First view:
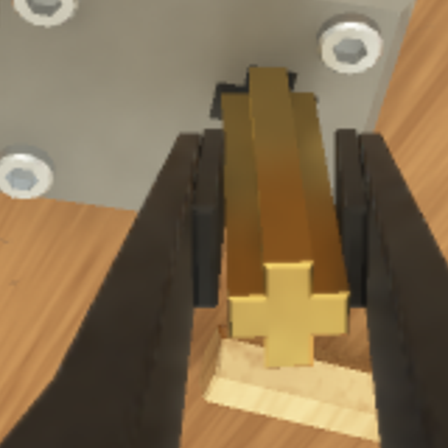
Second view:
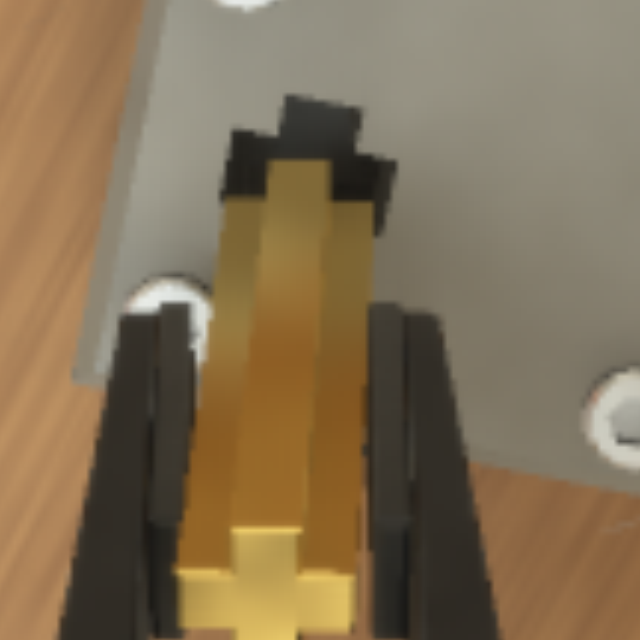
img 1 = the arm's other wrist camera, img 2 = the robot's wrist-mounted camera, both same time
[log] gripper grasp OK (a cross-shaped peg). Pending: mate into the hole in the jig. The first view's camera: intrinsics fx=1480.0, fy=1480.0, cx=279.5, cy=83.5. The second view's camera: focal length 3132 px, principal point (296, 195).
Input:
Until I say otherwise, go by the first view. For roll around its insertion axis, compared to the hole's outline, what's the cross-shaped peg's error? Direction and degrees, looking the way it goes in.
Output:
Counterclockwise 11°
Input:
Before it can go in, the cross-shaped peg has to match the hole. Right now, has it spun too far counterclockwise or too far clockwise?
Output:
counterclockwise
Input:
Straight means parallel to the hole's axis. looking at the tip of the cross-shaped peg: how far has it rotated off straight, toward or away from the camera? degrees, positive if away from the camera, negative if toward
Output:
+17°
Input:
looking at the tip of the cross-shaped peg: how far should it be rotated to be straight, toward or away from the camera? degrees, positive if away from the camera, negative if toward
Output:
-17°
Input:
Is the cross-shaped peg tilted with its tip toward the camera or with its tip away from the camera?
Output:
It's tilted 17° with its tip away from the camera.
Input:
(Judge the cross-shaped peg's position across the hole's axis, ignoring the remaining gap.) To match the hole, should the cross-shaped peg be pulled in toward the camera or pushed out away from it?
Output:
Pushed out
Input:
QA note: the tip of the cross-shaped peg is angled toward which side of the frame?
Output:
Left
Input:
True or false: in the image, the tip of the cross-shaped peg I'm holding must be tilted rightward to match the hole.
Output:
True
